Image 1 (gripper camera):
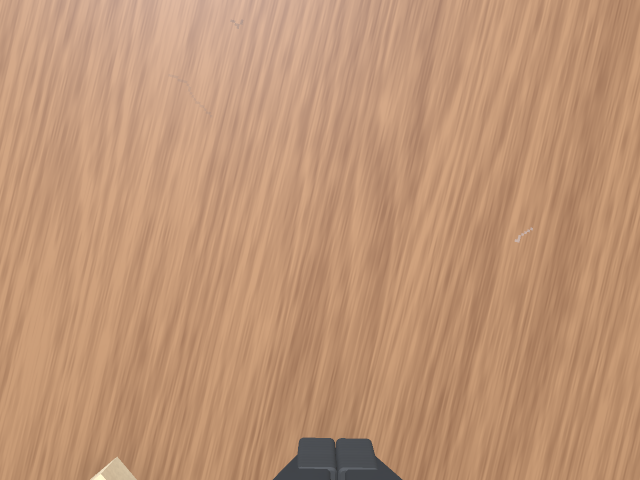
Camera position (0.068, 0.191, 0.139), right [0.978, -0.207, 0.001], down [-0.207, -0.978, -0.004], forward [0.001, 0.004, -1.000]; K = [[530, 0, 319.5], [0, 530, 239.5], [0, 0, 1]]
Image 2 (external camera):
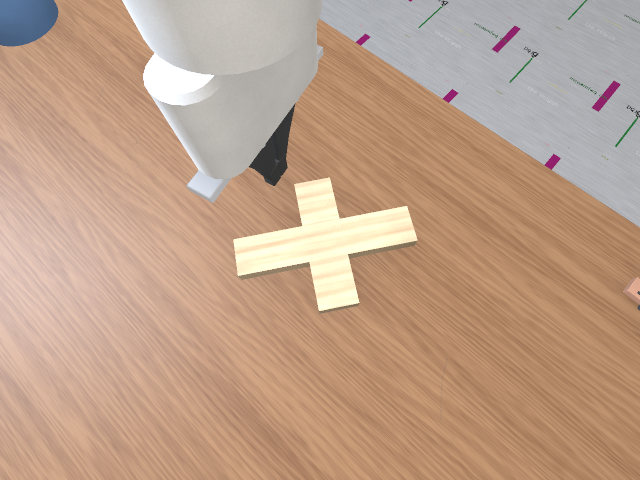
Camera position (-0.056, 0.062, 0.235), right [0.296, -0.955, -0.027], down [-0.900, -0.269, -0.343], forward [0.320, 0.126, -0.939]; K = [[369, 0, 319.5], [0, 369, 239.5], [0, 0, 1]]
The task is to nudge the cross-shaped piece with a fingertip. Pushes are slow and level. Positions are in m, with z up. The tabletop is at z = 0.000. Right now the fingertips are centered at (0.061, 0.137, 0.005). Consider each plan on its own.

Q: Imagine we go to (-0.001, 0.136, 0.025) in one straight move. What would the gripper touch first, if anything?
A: Nothing

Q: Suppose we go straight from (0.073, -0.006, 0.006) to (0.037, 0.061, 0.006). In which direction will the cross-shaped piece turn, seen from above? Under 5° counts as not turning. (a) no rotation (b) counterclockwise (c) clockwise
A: a

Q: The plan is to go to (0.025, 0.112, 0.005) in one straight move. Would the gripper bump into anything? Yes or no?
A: Yes

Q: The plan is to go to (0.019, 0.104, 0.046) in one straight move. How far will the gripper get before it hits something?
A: All the way

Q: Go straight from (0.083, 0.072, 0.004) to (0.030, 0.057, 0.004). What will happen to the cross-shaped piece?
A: It slides, and turns clockwise by about 25° (seen from above).

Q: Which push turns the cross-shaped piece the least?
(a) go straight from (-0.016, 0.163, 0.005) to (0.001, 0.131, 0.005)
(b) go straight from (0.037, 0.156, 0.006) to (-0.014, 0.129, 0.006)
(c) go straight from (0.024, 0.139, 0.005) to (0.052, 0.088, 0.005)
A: (a)

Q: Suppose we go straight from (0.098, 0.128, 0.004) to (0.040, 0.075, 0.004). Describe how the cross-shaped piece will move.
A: It slides, and turns clockwise by about 30° (seen from above).

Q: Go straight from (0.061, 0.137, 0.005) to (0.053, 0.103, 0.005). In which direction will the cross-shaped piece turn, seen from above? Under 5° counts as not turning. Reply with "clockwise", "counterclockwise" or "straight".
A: clockwise

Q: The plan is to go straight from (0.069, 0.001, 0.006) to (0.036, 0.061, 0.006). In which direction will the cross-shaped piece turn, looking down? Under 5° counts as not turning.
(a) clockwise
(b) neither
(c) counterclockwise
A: b

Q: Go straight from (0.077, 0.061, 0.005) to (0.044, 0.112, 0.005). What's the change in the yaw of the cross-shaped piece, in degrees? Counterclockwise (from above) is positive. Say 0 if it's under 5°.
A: 28
